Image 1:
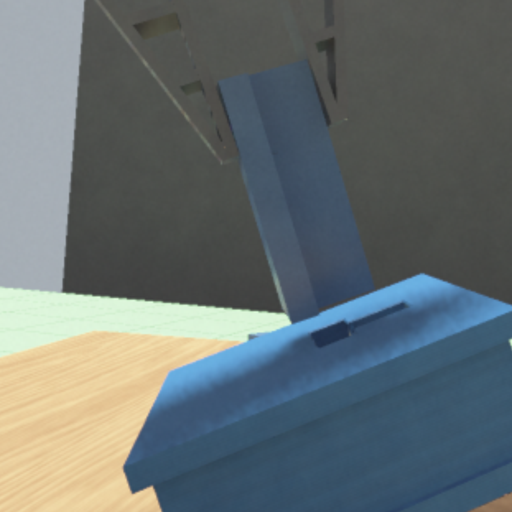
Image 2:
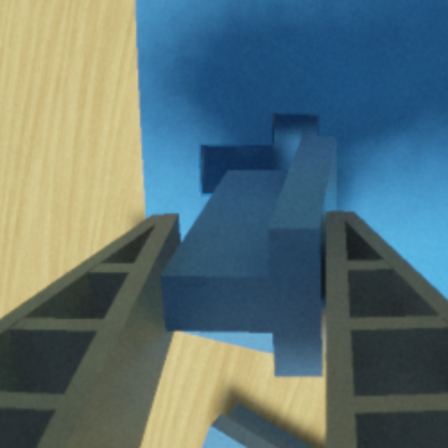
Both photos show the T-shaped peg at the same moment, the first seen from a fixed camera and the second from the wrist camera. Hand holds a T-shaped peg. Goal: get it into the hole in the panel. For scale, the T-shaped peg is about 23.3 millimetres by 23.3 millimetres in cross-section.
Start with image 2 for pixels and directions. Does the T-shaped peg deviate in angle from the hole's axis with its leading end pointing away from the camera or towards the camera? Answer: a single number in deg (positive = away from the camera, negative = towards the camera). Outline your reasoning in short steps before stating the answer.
If it were straight, the T-shaped peg would be seen about 20° from end-on
It's seen about 17° from end-on
Its rear end leans 20 - 17 = 3° towards the camera, so its leading end points away from the camera
=> 3

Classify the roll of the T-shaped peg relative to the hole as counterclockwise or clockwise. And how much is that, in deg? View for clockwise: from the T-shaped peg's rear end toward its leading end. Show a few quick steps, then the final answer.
Across its leading end, its midline runs from [228, 190] to [336, 189]
Matched to the hole, that would run from [228, 188] to [336, 191]
So it's rolled about 2° counterclockwise
=> Counterclockwise, 2 degrees

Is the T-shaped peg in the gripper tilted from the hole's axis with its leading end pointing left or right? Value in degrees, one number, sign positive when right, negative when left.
3

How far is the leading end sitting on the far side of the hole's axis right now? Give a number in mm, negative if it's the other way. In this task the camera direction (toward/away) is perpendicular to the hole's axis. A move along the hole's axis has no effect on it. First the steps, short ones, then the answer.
Image 2: leading end at [282, 190], hole at [258, 171]
Image 1: leading end at [329, 300], hole at [360, 321]
Let g be the gap along the axis, d the offset away from image 2's camera, and s the offset to the right in image 2
s ≈ 5.9 mm
In image 2 it looks 2.7 mm out along the axis: 0.33 g + 0.94 d - 0.05 s = 2.7
In image 1 it looks 7.7 mm out along the axis: 0.98 g + 0.18 d + 0.02 s = 7.7
Solving: g = 7.6 mm, d = 0.5 mm
=> 0.5

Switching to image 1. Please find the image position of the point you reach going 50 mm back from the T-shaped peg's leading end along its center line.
[274, 115]

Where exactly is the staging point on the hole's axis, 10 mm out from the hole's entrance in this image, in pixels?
[347, 284]

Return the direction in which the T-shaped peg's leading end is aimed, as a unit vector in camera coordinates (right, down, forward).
[0.28, 0.96, 0.05]

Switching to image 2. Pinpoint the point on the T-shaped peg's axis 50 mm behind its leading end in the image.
[251, 276]

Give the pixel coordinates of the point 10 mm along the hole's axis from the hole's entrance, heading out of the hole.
[254, 186]

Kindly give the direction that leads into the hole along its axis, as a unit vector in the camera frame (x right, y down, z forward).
[-0.01, -0.35, 0.94]

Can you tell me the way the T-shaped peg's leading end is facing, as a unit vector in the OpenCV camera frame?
[0.03, -0.28, 0.96]

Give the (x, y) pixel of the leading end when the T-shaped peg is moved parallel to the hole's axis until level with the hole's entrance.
[284, 178]

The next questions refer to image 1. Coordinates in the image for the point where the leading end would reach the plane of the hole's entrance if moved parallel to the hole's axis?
[339, 328]

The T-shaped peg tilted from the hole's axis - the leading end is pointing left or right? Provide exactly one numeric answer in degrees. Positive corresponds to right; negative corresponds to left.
-3
